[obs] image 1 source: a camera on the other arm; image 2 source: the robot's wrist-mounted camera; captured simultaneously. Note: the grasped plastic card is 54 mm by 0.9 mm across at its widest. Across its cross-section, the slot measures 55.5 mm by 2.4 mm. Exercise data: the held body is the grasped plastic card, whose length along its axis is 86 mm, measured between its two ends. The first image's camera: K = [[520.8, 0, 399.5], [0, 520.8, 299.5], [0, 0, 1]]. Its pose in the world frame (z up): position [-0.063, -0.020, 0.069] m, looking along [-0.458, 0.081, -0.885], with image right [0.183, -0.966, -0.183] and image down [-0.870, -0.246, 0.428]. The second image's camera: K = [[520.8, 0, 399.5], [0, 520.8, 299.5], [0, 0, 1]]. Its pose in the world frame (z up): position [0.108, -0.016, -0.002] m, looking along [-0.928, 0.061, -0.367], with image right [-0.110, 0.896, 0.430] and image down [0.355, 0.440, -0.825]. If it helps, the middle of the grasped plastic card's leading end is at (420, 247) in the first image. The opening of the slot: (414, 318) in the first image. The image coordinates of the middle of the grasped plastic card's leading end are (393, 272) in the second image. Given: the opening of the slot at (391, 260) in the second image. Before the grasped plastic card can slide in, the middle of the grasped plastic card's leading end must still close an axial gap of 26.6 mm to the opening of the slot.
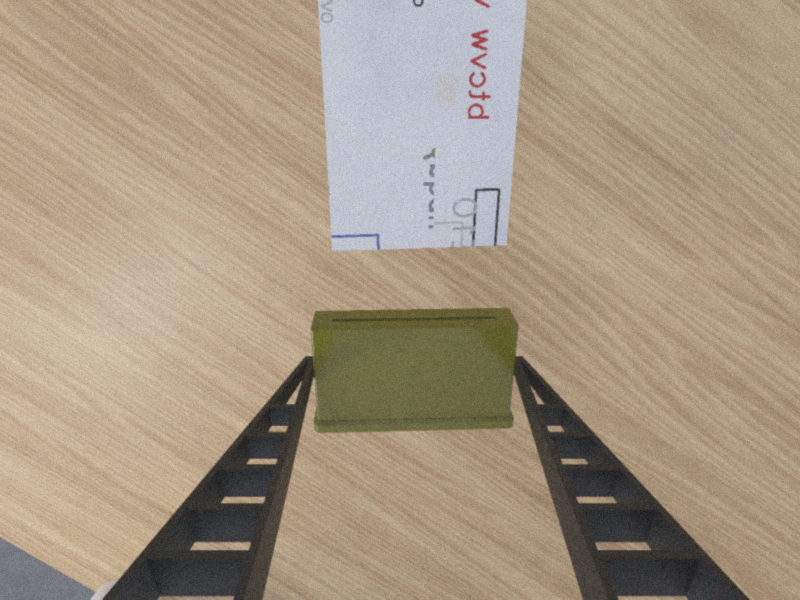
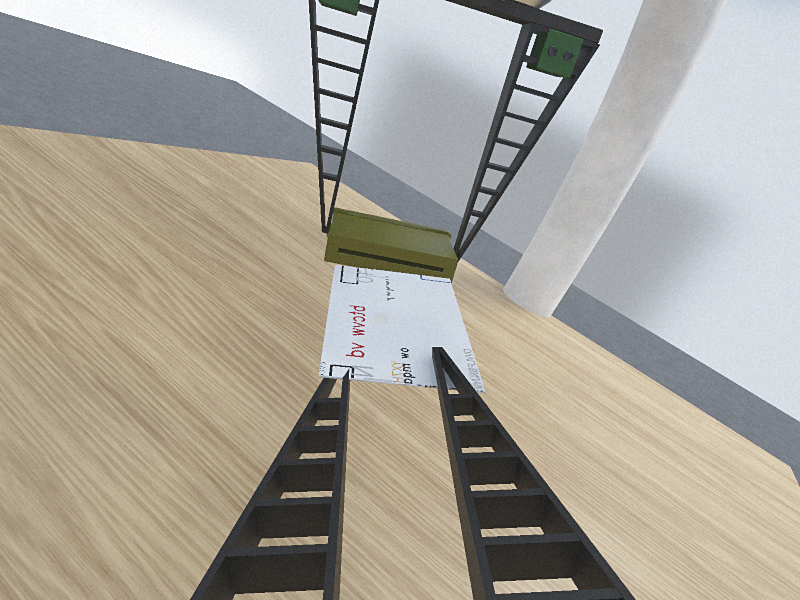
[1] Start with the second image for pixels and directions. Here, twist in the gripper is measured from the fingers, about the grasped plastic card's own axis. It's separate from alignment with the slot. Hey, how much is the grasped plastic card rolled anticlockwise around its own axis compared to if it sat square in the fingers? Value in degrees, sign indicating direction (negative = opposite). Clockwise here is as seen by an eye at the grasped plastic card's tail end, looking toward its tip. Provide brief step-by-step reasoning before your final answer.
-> Across its tip, its midline runs from (338, 265) to (446, 279)
Square in the fingers, that would run from (337, 273) to (447, 271)
So it's rolled about 9° clockwise
=> -9
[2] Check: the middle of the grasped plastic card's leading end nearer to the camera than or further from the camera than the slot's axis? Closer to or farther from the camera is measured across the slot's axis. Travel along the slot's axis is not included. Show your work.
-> The second image: tip at (393, 272), slot at (391, 260)
The first image: tip at (420, 247), slot at (414, 318)
Let g be the gap along the axis, d the offset away from the second image's camera, and s the offset to the right in the second image
s ≈ 0.1 mm
In the second image it looks 5.6 mm out along the axis: 0.4 g + 0.92 d = 5.6
In the first image it looks 21.8 mm out along the axis: 0.9 g + 0.4 d - 0.16 s = 21.8
Solving: g = 26.7 mm, d = -5.5 mm
=> Nearer
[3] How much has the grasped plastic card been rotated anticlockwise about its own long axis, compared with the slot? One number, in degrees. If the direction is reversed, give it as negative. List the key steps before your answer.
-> Across its tip, its midline runs from (338, 265) to (446, 279)
Matched to the slot, that would run from (338, 262) to (445, 282)
So it's rolled about 4° anticlockwise
=> 4
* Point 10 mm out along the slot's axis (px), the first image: (414, 291)
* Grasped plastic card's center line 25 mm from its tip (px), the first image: (421, 165)
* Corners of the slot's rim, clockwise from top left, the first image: (332, 318), (494, 315), (496, 318), (331, 321)
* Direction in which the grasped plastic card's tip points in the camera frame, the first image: [0.00, 0.92, 0.40]
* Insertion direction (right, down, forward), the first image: [0.00, 0.92, 0.40]
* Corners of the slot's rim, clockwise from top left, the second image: (338, 248), (443, 268), (442, 272), (338, 252)
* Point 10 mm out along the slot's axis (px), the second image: (392, 268)
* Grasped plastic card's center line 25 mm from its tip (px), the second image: (395, 297)
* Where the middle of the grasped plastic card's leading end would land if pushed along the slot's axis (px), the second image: (391, 250)
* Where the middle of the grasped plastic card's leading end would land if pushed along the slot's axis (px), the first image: (419, 325)
